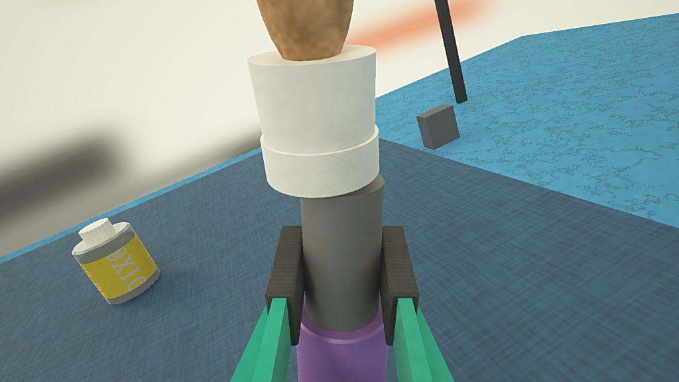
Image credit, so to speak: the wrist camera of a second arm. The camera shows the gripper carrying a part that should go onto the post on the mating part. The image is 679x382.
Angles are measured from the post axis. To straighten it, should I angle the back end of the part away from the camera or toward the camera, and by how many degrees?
Away from the camera, 5.4 degrees
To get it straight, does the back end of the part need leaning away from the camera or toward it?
Away from the camera
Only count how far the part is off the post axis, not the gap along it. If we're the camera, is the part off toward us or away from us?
away from us
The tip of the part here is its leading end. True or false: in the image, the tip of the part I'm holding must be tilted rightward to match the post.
False
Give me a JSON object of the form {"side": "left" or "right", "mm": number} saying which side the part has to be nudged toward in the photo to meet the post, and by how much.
{"side": "right", "mm": 4.1}
